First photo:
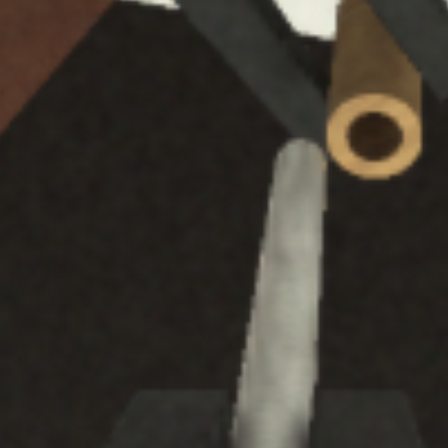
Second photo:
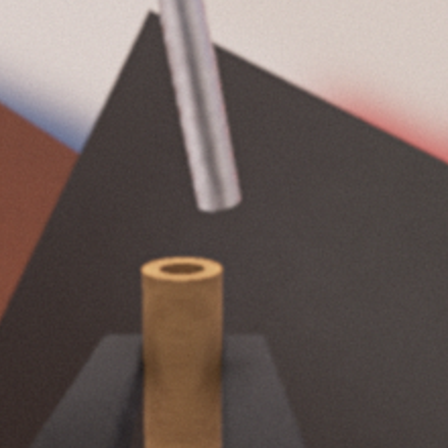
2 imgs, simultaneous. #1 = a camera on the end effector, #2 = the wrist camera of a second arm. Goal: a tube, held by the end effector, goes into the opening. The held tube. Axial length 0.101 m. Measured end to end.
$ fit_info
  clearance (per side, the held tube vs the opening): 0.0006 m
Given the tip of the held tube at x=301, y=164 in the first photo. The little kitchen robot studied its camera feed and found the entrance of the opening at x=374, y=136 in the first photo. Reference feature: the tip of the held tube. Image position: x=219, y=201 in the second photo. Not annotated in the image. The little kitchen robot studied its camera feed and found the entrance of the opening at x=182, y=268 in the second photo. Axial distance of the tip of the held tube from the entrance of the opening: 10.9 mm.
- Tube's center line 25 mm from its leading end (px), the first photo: x=294, y=228
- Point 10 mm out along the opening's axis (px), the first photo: x=373, y=180
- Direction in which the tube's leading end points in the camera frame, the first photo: [0.02, -0.16, 0.99]
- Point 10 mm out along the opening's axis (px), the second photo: x=181, y=199
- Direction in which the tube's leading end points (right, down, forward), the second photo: [0.17, 0.92, 0.35]
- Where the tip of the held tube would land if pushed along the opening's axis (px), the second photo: x=219, y=281
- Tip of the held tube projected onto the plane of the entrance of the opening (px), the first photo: x=306, y=116
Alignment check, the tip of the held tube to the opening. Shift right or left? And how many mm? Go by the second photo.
5.1 mm left
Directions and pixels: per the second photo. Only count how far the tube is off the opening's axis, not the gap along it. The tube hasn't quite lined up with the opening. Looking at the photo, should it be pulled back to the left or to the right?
It should be pulled back to the left.
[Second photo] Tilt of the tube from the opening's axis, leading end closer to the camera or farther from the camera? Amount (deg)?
12 deg farther
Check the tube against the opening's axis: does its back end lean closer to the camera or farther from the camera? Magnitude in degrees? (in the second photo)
12 deg closer
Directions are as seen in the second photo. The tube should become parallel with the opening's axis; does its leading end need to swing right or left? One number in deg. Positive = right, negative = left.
-10
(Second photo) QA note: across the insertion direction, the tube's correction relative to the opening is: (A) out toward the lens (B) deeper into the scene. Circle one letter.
B
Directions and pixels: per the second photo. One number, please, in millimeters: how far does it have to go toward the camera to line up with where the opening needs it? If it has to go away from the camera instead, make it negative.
-6.6 mm
